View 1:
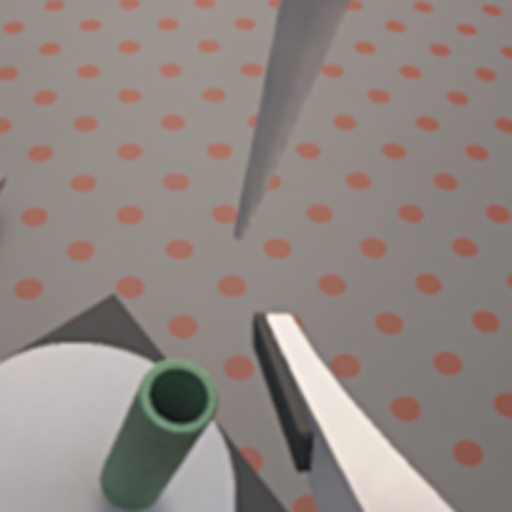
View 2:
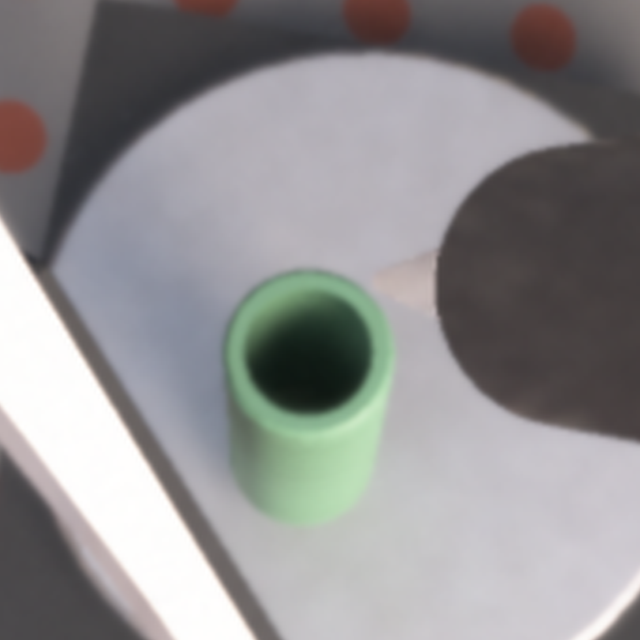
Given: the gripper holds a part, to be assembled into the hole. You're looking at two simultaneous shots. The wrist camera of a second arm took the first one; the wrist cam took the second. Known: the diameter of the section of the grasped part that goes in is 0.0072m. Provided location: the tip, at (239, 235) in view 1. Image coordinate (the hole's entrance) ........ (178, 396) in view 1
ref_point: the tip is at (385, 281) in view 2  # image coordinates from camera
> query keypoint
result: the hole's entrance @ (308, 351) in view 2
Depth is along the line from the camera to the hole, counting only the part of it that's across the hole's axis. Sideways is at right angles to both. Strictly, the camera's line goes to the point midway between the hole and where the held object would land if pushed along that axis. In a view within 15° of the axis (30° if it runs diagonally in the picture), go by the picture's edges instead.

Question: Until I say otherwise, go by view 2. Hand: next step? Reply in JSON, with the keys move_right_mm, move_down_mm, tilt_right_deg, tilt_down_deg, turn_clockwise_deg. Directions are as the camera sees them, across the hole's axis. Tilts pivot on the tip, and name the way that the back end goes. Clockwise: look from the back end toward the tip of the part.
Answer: {"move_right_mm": -3.8, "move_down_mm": -3.5, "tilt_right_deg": -11, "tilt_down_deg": -13, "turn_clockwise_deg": 0}
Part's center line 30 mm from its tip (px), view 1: (310, 12)
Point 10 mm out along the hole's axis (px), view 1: (194, 368)
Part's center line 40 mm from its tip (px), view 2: (595, 286)
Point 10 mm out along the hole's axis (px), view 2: (310, 321)
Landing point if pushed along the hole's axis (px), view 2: (364, 402)
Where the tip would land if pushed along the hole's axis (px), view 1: (175, 363)
